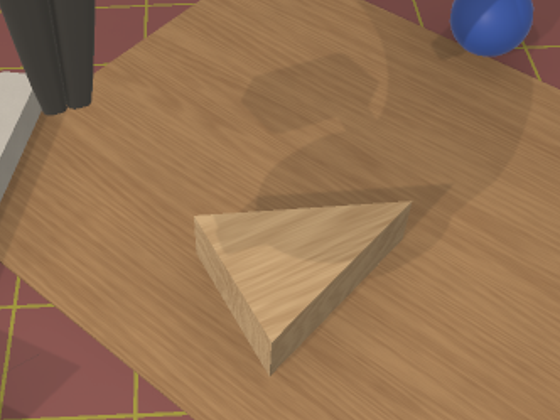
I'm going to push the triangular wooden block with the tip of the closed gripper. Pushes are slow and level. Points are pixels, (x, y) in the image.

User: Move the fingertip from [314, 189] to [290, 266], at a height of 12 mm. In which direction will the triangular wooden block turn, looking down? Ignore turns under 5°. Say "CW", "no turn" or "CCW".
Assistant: no turn
